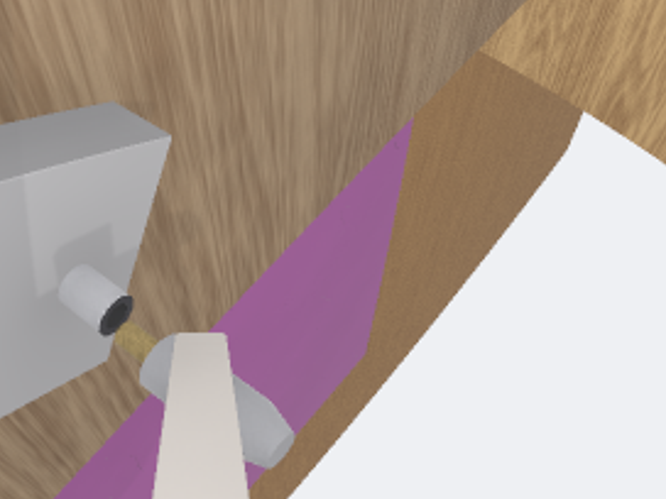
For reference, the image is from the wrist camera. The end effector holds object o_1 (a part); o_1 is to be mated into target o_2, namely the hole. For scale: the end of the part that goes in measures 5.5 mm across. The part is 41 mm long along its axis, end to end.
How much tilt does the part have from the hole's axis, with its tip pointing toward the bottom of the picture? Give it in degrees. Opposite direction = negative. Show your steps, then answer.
Tip at (121, 330)
30 mm back along its center line: (235, 416)
If it were straight, that would be at (236, 420)
The difference has a component of 2.6 px toward the top of the picture
At about 5.42 px/mm, that's 2.6 / 5.42 = 0.5 mm
Its rear end leans asin(0.5 / 30) = 1° that way, so its tip points toward the bottom of the picture
So: 1

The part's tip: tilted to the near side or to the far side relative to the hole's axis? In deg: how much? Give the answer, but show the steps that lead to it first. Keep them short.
If it were straight, the part would be seen about 64° from end-on
It's seen about 60° from end-on
Its rear end leans 64 - 60 = 4° to the near side, so its tip points to the far side
So: far side, 4 degrees

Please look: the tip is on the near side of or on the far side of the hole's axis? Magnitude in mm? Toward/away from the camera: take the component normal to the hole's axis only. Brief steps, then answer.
Tip at (121, 330), hole at (116, 315)
Gap along the axis ≈ 1.4 mm
Pushed straight in, it lands at (116, 326)
Its miss has a component of 6.9 px to the far side
Scale that way ≈ 2.26 px/mm
Offset = 6.9 / 2.26 = 3.1 mm
So: far side, 3.1 mm
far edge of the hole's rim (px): (121, 320)
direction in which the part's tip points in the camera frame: [-0.74, -0.56, 0.37]
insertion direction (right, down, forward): [-0.75, -0.59, 0.31]
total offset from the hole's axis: 3.5 mm
